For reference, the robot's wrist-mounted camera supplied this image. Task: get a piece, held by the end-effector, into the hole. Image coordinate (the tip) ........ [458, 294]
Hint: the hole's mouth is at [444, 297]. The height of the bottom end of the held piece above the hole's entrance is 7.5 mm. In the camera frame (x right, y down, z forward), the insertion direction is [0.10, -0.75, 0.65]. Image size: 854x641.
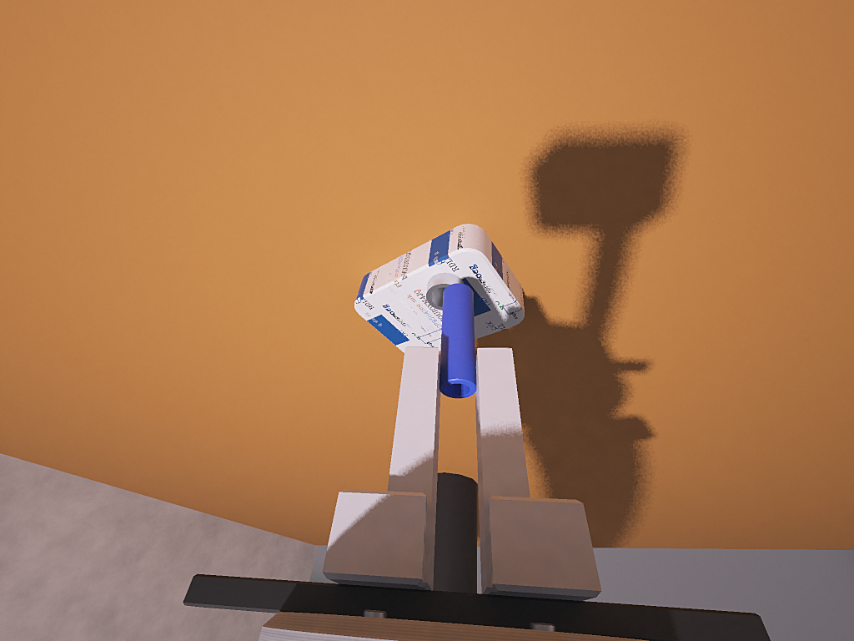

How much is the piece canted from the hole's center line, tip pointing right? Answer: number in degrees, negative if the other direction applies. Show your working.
Tip at [458, 294]
30 mm back along its center line: [457, 351]
If it were straight, that would be at [454, 351]
The difference has a component of 3.6 px right
At about 2.72 px/mm, that's 3.6 / 2.72 = 1.3 mm
Its rear end leans asin(1.3 / 30) = 2° that way, so its tip points left
So: -2
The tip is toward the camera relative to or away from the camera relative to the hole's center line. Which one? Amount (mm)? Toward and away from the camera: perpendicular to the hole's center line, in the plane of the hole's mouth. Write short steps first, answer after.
Tip at [458, 294], hole at [444, 297]
Gap along the axis ≈ 7.5 mm
Pushed straight in, it lands at [458, 282]
Its miss has a component of 16.4 px toward the camera
Scale that way ≈ 1.6 px/mm
Offset = 16.4 / 1.6 = 10.2 mm
So: 10.2 mm toward
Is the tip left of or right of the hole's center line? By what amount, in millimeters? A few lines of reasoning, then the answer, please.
Tip at [458, 294], hole at [444, 297]
Gap along the axis ≈ 7.5 mm
Pushed straight in, it lands at [458, 282]
Its miss has a component of 12.7 px right
Scale that way ≈ 2.23 px/mm
Offset = 12.7 / 2.23 = 5.7 mm
So: 5.7 mm right
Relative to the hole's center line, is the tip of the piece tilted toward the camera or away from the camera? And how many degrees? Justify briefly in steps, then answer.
If it were straight, the piece would be seen about 45° from end-on
It's seen about 44° from end-on
Its rear end leans 45 - 44 = 1° toward the camera, so its tip points away from the camera
So: 1° away
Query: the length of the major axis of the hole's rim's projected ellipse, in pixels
28
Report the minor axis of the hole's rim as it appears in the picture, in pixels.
20
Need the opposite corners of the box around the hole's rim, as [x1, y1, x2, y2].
[430, 287, 458, 307]
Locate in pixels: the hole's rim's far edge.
[444, 307]
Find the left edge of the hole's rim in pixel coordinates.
[430, 296]
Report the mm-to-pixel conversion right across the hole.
2.2
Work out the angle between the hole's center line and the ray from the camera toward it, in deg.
45
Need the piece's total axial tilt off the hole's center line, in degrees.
3
